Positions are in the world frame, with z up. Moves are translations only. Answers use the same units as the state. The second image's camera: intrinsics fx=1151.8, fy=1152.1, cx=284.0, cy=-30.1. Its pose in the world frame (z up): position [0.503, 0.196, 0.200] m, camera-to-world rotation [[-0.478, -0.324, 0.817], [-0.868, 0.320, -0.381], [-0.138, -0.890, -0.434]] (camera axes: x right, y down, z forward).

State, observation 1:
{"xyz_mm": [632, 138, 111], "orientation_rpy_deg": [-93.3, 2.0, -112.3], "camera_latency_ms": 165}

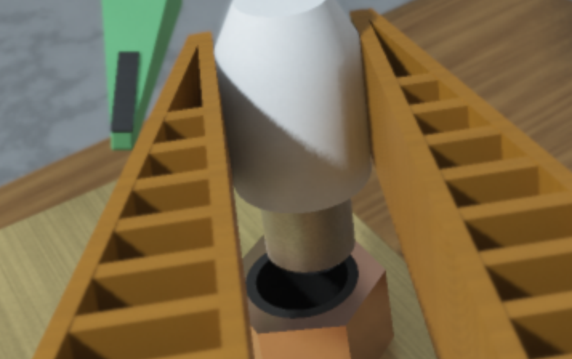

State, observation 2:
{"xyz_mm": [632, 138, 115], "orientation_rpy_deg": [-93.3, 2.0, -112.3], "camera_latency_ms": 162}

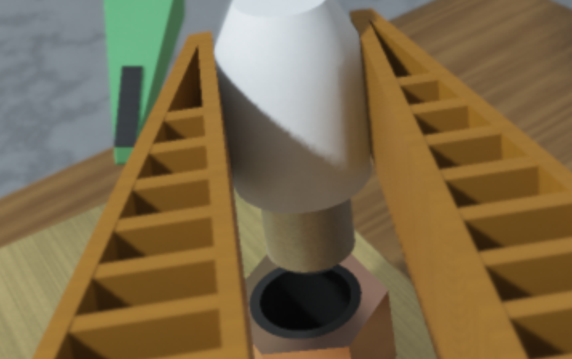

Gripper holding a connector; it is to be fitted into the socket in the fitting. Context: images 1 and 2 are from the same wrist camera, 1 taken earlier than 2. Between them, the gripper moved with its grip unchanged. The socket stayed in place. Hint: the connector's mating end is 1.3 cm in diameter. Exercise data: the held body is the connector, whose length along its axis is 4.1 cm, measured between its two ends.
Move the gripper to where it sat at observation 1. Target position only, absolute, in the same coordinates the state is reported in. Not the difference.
[632, 138, 111]
